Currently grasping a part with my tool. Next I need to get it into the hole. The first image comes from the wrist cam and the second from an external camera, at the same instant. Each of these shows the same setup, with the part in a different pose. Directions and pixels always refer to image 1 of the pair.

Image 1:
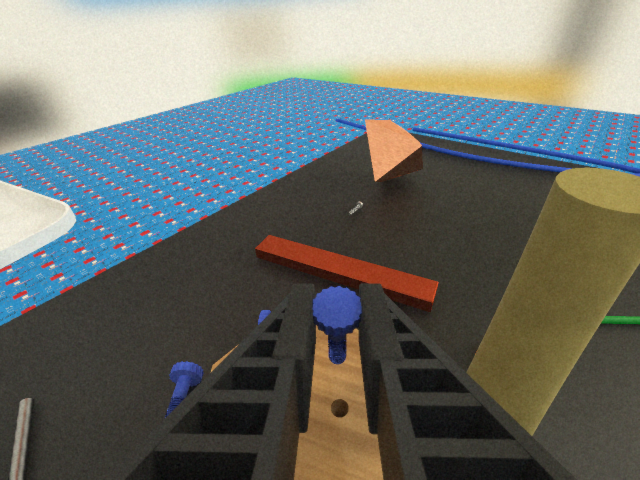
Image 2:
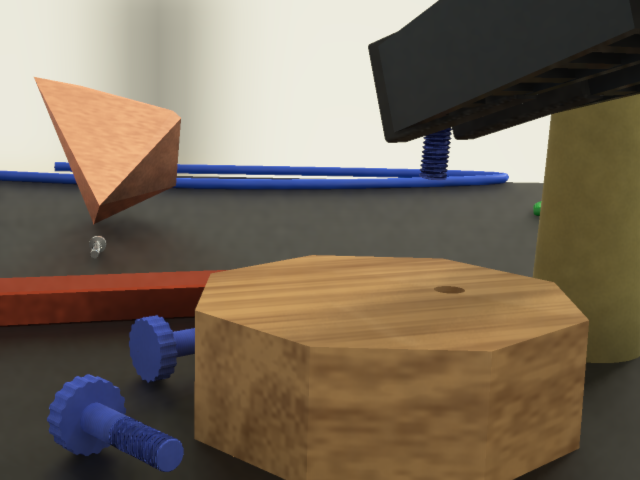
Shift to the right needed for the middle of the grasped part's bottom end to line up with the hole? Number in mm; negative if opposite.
0.0

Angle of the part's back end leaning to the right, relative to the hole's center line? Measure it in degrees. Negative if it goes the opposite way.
1

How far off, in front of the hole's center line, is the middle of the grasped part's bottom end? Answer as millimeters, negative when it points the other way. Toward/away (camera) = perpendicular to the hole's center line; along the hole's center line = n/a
-6.0

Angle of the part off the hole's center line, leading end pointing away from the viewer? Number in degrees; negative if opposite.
4

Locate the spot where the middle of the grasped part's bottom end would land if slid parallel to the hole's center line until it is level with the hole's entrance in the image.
[339, 391]

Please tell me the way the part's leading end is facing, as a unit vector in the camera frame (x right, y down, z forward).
[0.03, 0.77, 0.64]

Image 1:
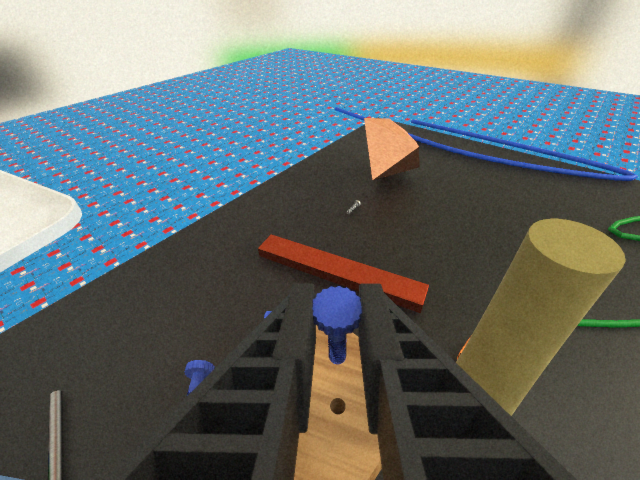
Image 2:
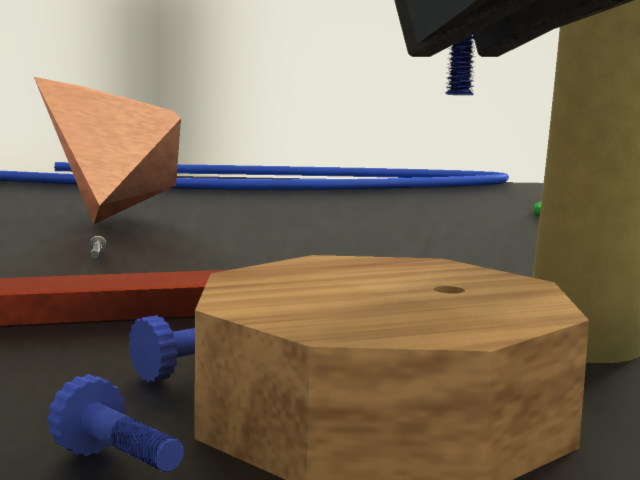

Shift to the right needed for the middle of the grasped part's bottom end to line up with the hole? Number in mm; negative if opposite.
0.0

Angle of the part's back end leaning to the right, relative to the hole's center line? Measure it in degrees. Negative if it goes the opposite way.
0

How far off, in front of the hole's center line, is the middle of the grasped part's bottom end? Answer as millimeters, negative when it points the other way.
0.0

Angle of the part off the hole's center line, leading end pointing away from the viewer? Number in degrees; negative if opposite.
0

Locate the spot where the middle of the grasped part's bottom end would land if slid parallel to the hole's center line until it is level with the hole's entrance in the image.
[337, 406]

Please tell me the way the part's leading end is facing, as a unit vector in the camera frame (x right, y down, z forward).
[0.03, 0.77, 0.64]

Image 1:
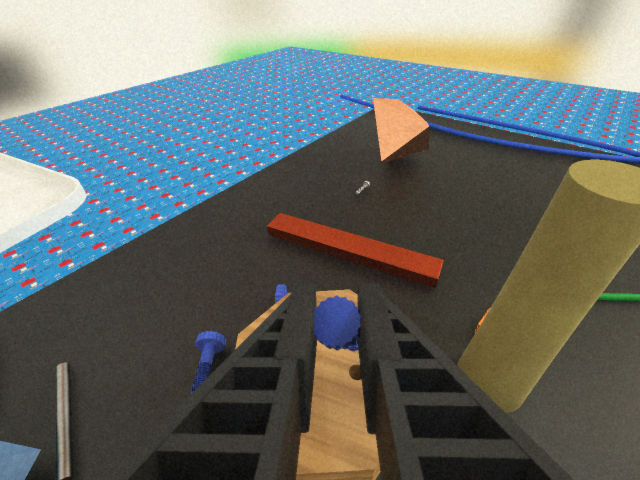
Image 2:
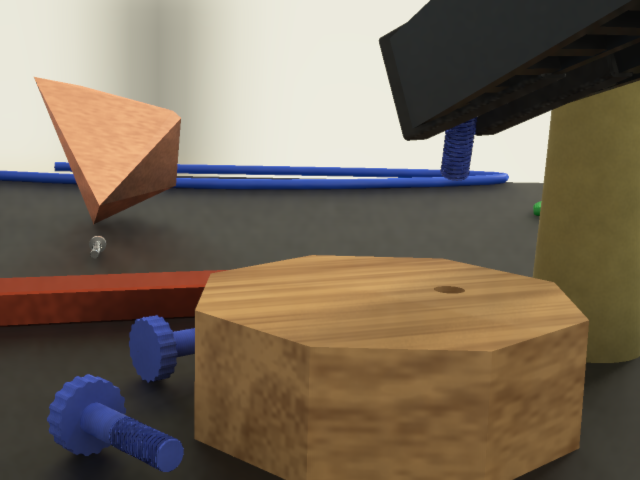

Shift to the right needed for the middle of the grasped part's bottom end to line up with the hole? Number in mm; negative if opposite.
1.9

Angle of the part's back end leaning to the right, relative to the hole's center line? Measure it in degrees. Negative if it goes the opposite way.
-11

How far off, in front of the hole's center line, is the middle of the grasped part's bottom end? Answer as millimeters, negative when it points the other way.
1.9

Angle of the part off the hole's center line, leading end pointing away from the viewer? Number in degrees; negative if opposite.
19

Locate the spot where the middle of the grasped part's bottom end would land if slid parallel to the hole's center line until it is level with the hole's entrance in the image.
[351, 376]

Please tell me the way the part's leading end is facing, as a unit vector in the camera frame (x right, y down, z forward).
[0.26, 0.52, 0.82]

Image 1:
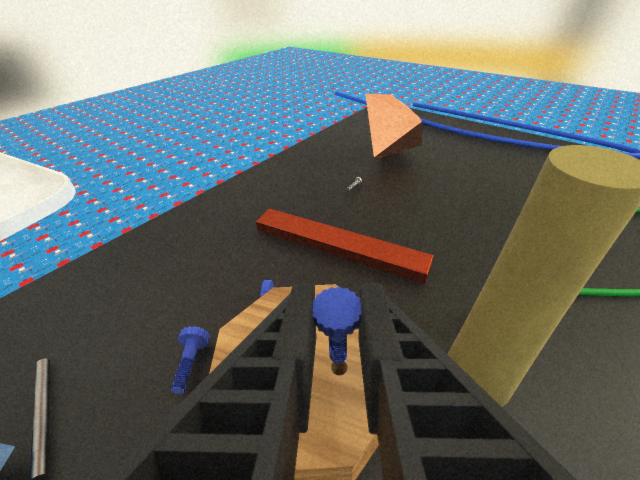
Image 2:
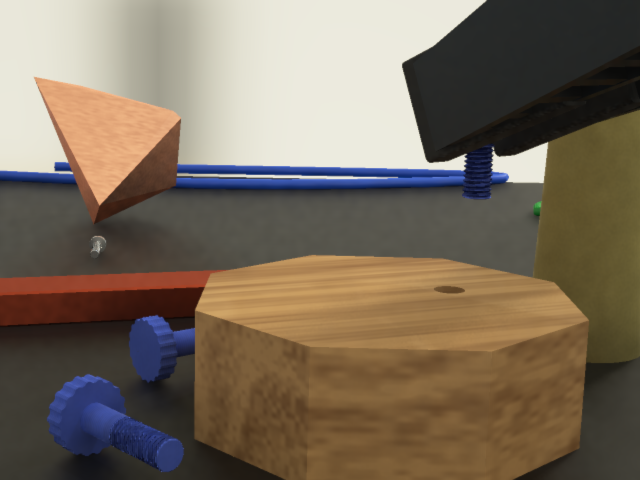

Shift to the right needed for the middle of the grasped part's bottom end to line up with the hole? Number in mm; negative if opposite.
0.3

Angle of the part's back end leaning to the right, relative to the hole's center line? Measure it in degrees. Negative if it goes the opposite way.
-1

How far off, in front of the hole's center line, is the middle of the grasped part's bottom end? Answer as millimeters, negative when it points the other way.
6.3

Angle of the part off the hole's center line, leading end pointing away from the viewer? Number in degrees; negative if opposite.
1

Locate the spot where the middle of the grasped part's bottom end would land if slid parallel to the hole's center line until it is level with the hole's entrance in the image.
[338, 383]

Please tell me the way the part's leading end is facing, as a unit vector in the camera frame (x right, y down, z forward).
[0.05, 0.75, 0.66]
